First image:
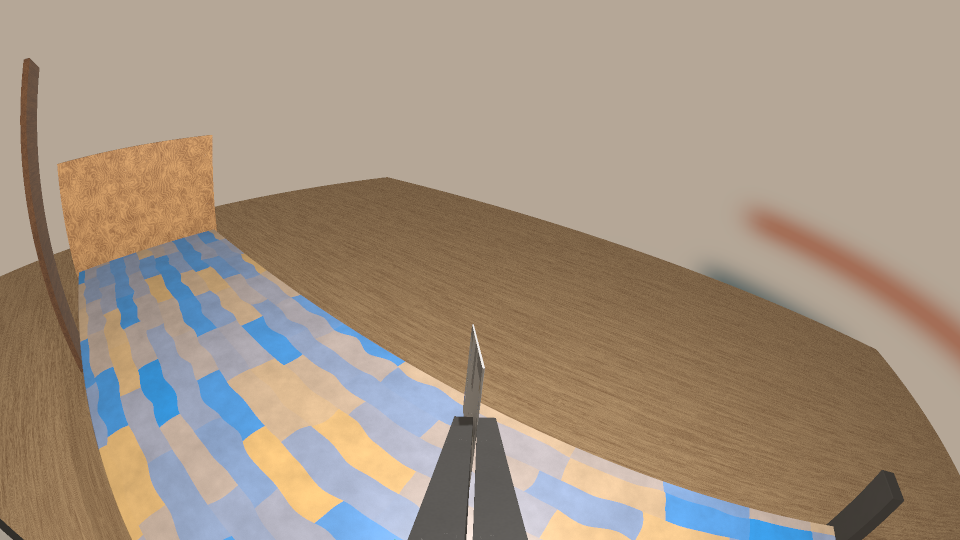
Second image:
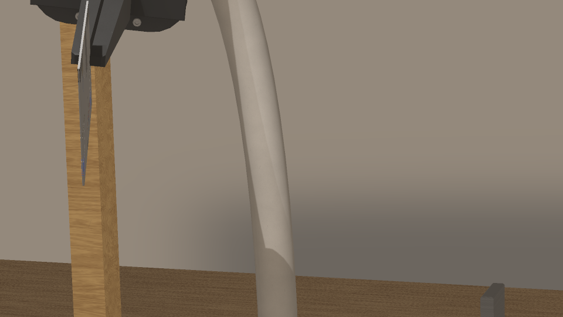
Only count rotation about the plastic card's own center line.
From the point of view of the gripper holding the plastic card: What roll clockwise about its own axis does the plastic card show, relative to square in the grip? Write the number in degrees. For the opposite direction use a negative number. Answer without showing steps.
4
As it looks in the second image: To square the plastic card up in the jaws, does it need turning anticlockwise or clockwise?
Clockwise
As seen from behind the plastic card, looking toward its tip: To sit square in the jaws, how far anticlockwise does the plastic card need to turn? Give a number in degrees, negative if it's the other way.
4
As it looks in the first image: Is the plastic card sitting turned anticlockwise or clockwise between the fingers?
Clockwise
